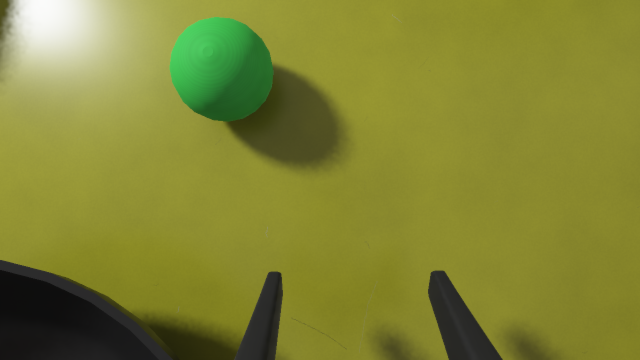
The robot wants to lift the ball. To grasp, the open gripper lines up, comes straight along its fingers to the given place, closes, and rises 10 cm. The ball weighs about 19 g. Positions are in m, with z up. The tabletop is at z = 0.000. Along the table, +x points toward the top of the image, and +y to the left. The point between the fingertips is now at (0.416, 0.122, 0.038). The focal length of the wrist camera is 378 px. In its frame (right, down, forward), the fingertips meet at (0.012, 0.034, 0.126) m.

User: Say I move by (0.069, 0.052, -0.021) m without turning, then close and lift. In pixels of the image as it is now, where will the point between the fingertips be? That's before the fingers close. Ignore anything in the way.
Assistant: (220, 95)

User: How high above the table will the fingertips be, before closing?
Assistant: 0.017 m

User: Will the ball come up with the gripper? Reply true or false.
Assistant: true

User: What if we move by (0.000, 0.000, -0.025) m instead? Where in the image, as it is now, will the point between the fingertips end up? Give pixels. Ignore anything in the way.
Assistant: (350, 268)

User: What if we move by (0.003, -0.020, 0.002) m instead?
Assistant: (415, 274)

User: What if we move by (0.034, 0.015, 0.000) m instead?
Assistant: (311, 179)

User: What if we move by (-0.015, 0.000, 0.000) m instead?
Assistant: (355, 327)
